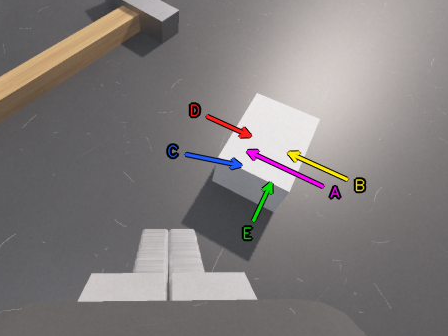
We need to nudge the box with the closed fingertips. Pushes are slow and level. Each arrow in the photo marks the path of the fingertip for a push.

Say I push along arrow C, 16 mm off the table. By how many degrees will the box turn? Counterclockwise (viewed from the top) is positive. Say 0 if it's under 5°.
26
